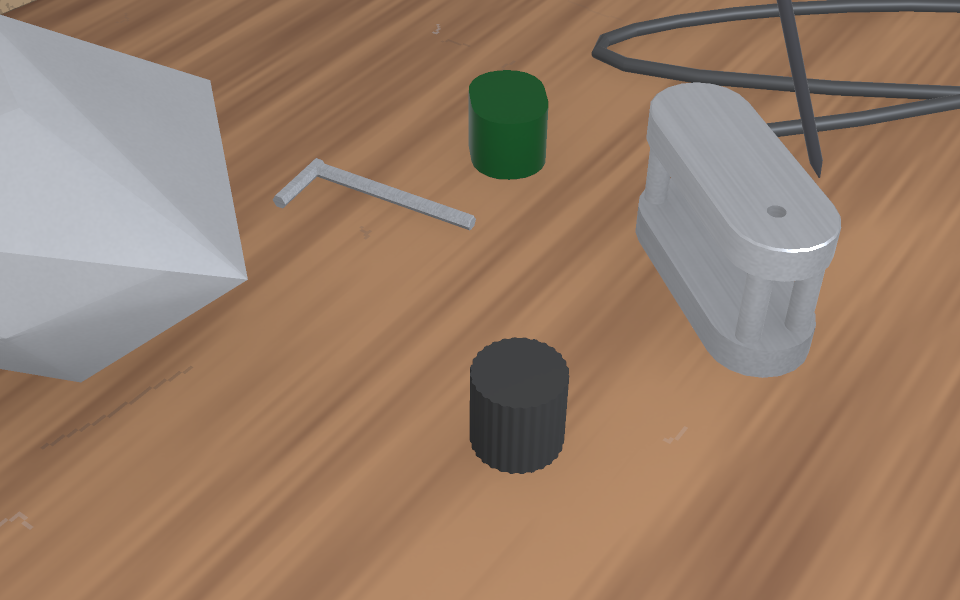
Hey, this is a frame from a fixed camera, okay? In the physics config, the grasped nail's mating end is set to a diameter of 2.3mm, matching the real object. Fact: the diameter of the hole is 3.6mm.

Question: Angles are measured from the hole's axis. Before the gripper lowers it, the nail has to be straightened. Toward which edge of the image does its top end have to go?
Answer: Right

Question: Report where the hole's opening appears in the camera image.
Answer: x=776, y=211

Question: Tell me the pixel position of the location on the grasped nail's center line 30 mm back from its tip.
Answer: x=790, y=31

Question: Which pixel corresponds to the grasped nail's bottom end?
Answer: x=819, y=177

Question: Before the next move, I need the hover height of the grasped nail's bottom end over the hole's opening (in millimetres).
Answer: 6.3 mm

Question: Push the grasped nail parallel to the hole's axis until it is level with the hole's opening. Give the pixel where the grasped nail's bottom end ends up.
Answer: x=812, y=204

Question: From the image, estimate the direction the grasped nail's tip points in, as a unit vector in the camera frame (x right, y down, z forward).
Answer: [0.32, 0.76, 0.56]

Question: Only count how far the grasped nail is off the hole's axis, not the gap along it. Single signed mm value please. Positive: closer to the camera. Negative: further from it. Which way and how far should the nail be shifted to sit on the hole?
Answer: 4.1

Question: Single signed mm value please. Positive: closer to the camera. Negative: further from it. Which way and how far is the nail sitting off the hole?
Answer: -4.1

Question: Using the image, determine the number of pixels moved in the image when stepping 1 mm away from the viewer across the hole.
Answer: 3.3

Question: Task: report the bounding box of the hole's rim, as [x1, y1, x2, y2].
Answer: [766, 205, 786, 217]

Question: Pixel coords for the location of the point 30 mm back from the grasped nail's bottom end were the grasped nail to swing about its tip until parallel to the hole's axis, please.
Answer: x=853, y=31

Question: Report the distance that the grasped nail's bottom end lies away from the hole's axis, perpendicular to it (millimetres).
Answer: 7.3 mm
